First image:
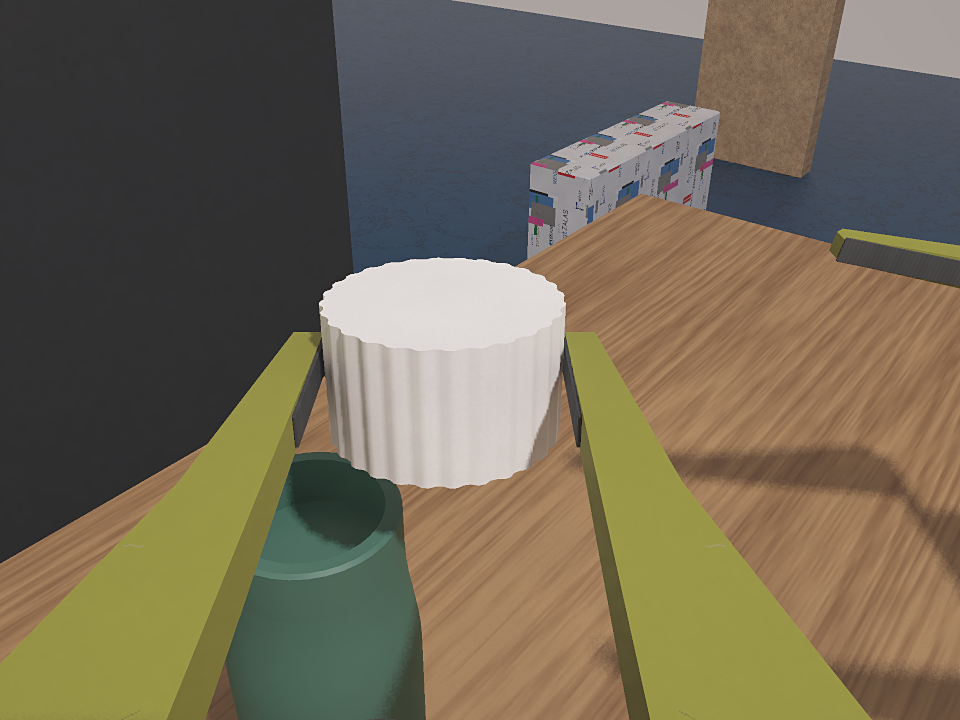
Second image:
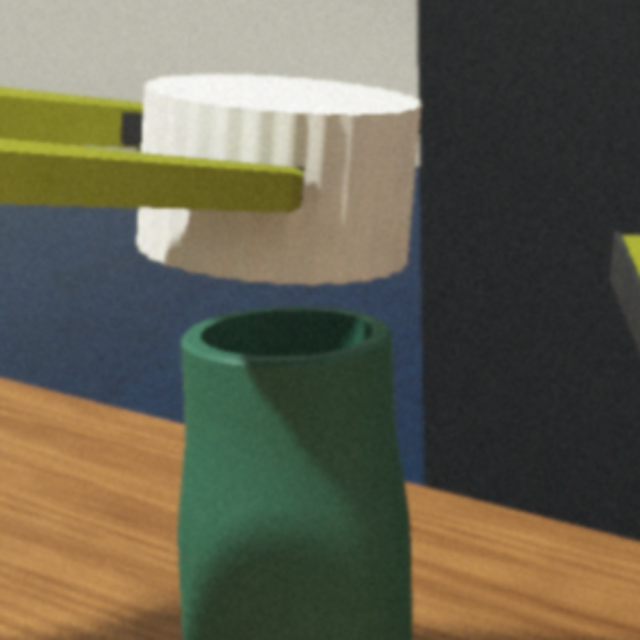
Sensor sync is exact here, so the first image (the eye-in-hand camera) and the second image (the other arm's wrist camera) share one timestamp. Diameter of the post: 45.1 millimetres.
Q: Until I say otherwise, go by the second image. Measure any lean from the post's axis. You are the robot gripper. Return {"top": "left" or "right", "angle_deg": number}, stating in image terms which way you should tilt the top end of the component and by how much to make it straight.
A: {"top": "left", "angle_deg": 6}
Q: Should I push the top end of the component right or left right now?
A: Left
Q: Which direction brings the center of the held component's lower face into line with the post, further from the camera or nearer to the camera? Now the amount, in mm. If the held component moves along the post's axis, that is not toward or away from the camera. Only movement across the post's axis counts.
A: 33.2 mm further
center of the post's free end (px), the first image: x=307, y=507
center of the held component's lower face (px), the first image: x=445, y=423
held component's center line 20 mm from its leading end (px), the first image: x=443, y=342
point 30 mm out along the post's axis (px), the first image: x=294, y=404
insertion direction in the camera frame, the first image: [0.00, 0.85, 0.53]
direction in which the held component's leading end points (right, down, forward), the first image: [0.00, 0.90, 0.44]
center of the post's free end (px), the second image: x=286, y=332
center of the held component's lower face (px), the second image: x=272, y=251
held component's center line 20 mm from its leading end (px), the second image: x=279, y=146
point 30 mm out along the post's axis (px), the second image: x=281, y=193
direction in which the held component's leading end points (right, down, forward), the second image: [-0.07, 0.97, 0.24]
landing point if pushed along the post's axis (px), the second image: x=277, y=378
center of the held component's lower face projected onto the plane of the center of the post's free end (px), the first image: x=447, y=509
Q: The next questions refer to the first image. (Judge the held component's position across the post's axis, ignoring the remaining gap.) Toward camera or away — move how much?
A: 5.4 mm away from the camera.
